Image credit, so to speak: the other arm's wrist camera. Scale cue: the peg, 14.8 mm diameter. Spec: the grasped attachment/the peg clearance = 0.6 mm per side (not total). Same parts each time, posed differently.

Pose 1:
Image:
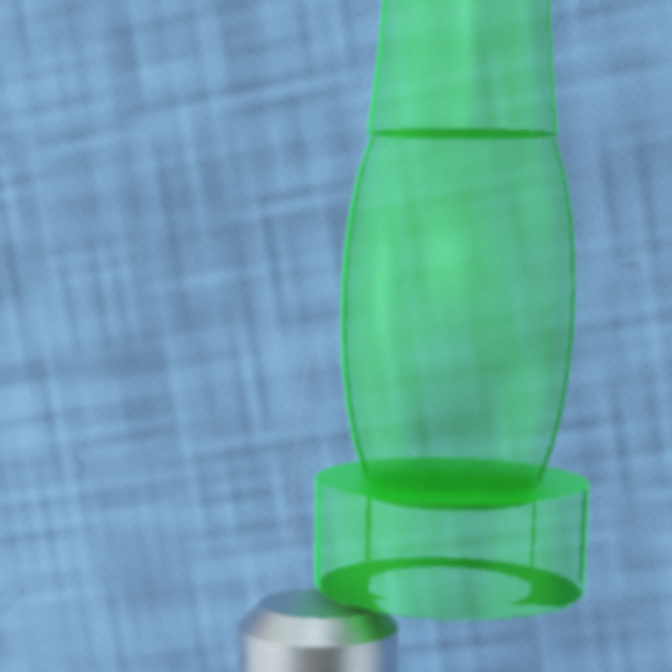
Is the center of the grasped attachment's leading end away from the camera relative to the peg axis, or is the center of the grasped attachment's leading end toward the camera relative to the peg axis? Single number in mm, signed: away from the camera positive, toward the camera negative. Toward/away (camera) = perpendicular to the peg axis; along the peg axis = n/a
7

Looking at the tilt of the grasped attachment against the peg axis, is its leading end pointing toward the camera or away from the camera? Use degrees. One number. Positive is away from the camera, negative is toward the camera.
0

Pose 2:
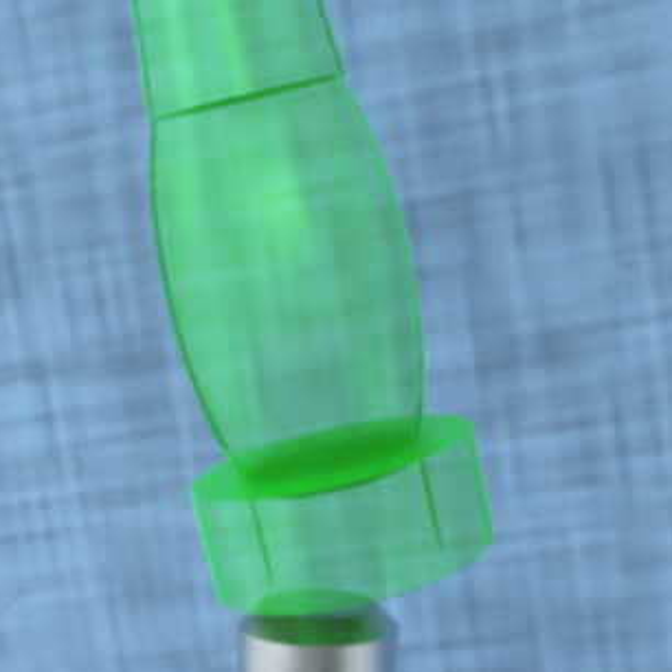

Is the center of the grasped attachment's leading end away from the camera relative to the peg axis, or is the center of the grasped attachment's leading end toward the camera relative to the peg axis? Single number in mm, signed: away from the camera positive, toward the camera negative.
0

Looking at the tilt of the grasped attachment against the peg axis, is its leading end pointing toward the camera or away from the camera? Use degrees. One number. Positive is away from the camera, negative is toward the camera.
3

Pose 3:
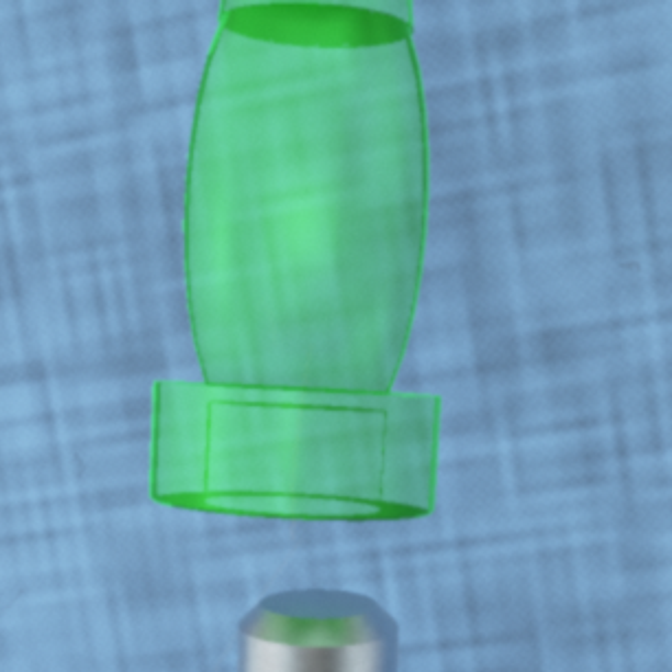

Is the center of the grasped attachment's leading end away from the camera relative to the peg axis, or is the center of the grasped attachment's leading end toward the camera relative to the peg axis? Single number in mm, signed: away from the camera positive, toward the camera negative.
0

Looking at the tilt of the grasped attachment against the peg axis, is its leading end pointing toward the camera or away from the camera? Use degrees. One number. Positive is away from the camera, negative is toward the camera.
-5

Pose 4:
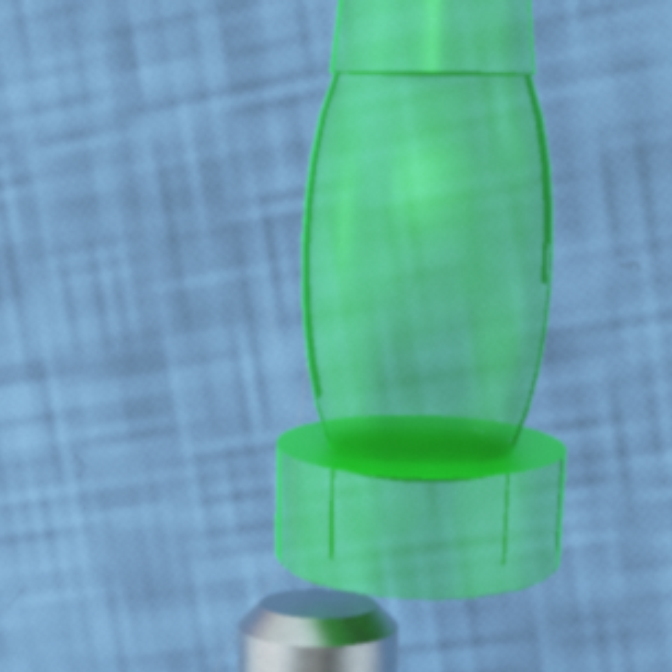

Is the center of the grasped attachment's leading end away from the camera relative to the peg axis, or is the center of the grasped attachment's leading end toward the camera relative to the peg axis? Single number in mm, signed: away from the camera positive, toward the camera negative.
0

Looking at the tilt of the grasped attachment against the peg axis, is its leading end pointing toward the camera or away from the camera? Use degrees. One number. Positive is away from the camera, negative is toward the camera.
4

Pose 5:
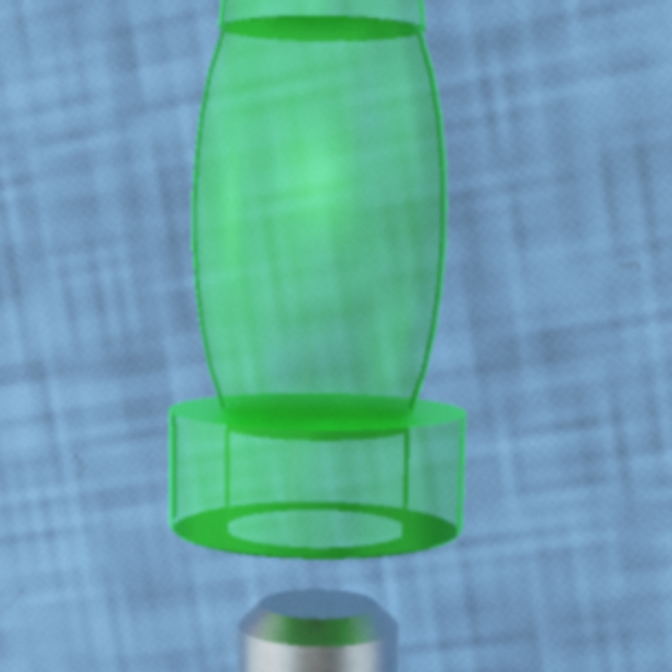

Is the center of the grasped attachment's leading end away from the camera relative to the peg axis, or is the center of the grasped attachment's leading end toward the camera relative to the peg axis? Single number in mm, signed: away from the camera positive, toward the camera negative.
-4

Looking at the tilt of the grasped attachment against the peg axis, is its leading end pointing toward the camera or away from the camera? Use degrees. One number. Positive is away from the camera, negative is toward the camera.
0

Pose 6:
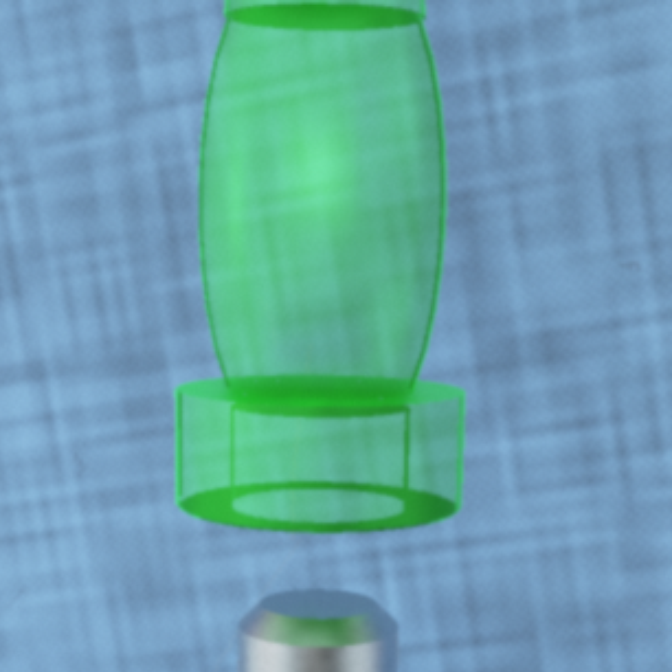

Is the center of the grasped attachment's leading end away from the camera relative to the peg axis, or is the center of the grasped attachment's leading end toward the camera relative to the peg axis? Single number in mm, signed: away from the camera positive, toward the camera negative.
0

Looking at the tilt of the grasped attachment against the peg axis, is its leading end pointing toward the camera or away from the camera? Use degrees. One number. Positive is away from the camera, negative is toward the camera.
0
